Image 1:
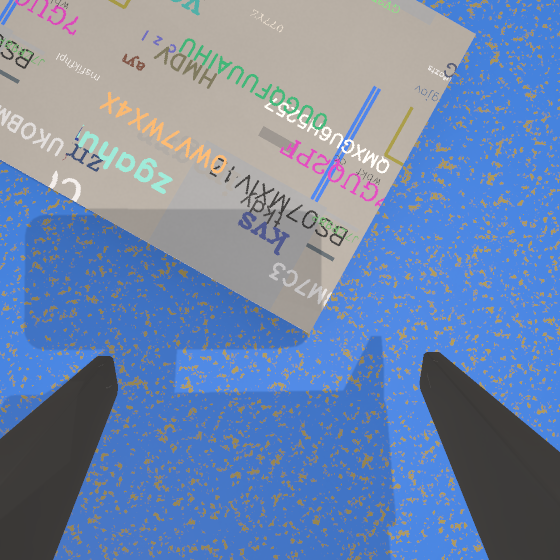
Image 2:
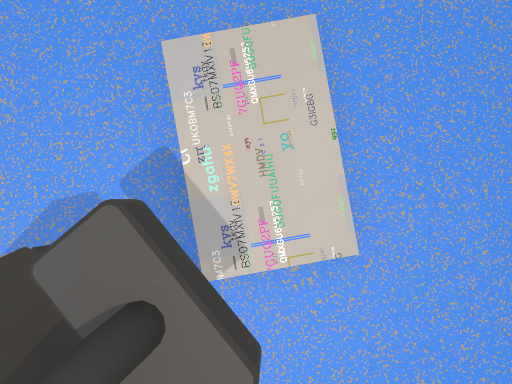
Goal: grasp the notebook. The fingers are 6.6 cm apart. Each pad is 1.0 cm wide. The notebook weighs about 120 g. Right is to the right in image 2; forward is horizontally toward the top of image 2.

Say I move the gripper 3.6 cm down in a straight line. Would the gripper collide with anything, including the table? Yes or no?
Yes
